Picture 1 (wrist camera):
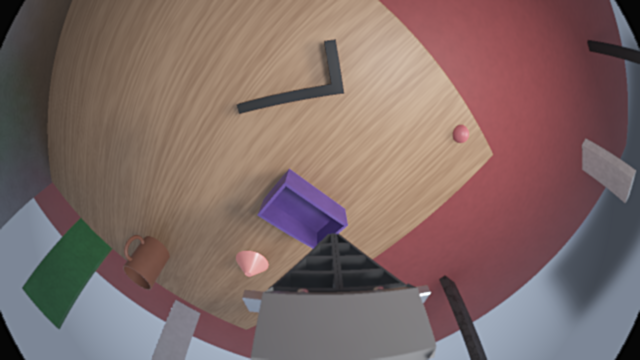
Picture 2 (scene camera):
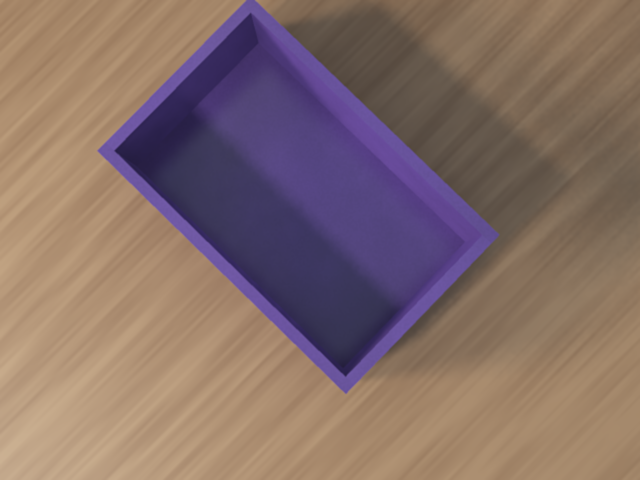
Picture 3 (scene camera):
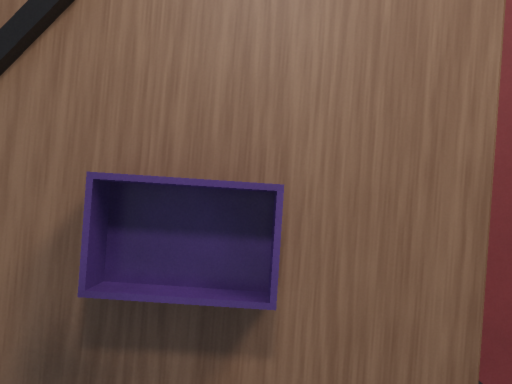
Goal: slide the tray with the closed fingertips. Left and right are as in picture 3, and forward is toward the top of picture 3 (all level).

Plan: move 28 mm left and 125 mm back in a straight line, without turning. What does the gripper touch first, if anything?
Nothing
